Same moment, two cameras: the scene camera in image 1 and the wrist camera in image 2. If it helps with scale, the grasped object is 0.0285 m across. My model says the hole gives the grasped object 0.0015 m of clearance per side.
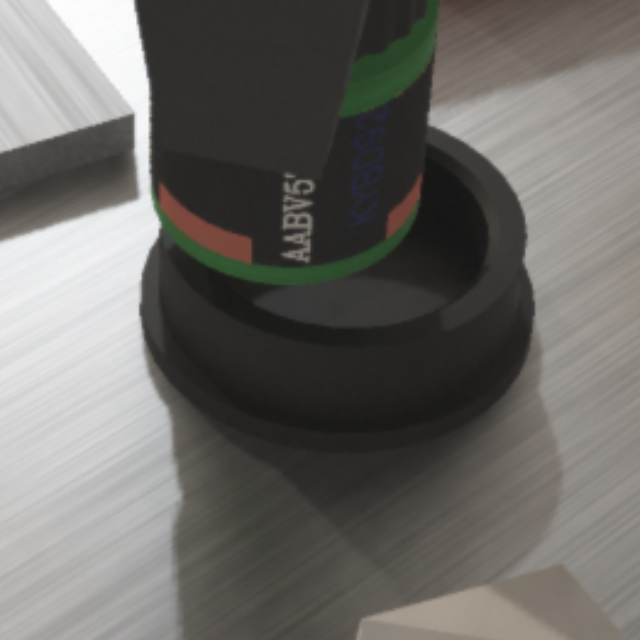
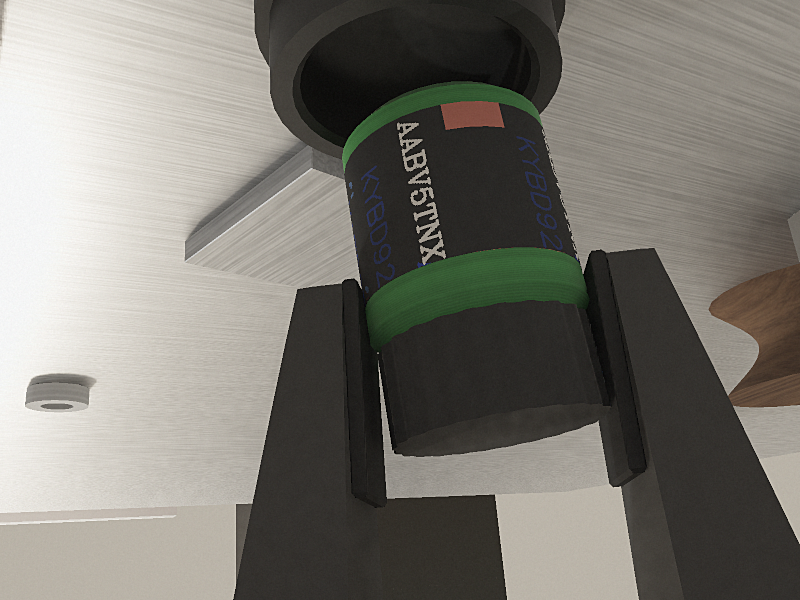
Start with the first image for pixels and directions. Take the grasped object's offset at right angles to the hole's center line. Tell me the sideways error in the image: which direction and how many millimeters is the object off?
Left, 6.4 mm
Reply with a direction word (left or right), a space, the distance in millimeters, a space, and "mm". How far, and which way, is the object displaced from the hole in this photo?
left 6.4 mm
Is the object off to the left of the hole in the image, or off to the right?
It's off to the left.
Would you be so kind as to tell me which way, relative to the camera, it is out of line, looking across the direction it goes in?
Toward the camera
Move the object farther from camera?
Yes
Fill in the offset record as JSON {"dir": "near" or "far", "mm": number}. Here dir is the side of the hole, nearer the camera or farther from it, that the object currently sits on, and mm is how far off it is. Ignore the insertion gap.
{"dir": "near", "mm": 1.3}
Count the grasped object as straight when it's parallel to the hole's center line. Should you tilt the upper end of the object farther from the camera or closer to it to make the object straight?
farther
